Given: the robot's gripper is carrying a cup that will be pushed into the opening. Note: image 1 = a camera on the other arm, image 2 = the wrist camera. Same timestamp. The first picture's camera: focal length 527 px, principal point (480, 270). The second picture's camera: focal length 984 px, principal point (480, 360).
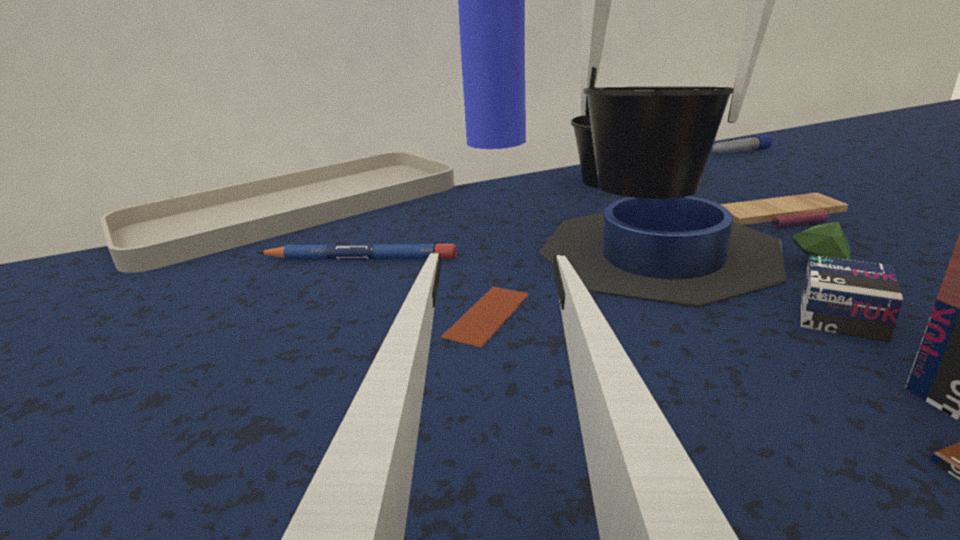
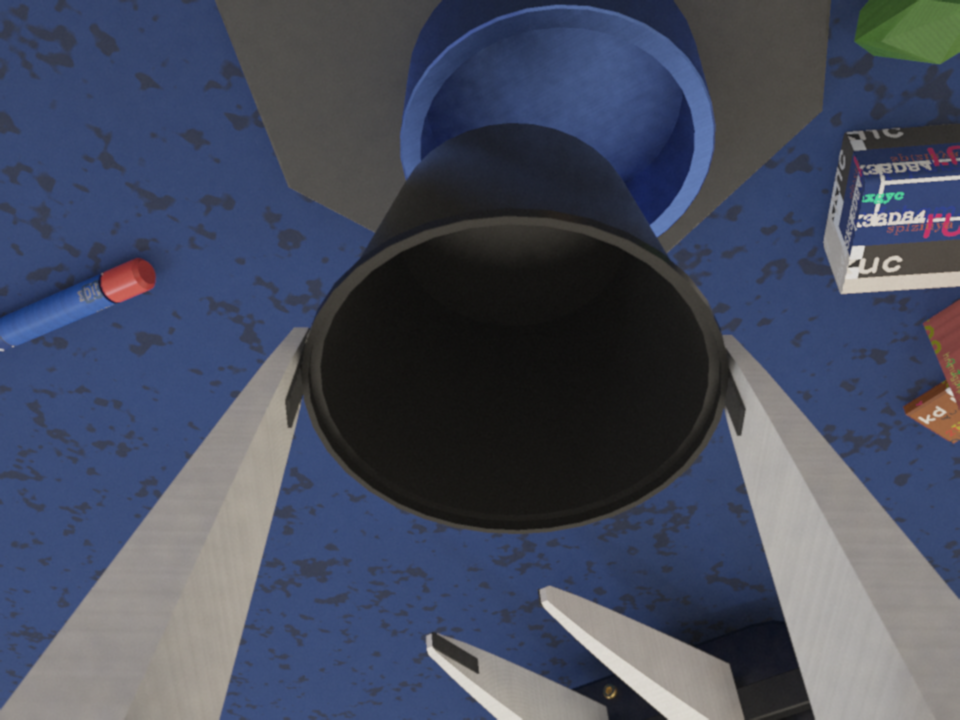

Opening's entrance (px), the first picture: (666, 212)
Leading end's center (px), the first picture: (646, 188)
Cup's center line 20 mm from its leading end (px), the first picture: (651, 144)
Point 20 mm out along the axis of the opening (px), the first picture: (670, 171)
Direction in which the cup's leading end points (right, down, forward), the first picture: [0.01, 0.94, 0.35]
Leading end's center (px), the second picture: (513, 232)
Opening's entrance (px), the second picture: (556, 154)
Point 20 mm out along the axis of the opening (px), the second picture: (560, 222)
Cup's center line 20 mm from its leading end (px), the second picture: (513, 298)
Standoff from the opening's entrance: 13.2 mm
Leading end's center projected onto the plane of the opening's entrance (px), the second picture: (513, 189)
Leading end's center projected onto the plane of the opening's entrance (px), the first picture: (644, 215)
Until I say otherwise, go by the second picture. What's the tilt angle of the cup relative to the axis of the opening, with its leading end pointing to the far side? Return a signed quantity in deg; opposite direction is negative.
6
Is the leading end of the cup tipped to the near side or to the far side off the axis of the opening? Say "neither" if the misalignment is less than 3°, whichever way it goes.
Far side
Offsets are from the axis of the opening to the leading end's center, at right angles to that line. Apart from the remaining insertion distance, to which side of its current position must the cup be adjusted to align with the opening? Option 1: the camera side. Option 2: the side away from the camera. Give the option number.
1
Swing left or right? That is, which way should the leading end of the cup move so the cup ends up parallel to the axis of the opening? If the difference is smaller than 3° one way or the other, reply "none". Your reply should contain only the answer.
none
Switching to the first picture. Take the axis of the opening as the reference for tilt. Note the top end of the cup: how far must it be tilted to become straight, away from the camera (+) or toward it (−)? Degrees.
-6°
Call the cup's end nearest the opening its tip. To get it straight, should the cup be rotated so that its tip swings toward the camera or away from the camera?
Away from the camera
